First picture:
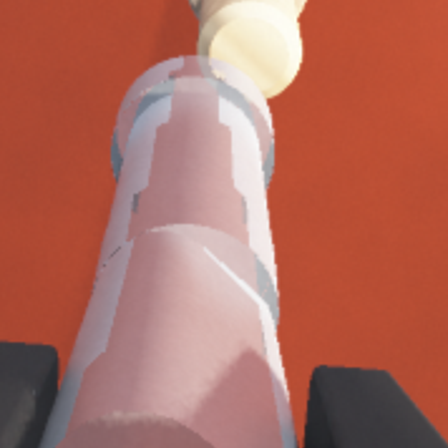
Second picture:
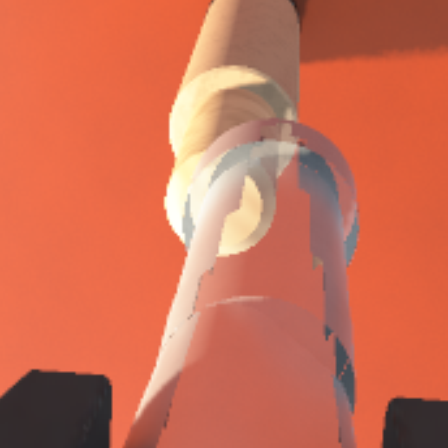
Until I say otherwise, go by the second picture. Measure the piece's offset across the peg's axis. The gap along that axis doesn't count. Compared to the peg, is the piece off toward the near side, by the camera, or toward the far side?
Toward the near side, 5.9 mm.
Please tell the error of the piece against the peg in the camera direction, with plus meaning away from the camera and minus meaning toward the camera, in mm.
-5.9 mm
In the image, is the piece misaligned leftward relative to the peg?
No
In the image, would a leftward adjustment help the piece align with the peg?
Yes
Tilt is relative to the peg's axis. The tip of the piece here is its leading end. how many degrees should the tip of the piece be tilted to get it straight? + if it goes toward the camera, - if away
-2°
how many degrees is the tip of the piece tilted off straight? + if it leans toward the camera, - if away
+2°
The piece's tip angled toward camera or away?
toward
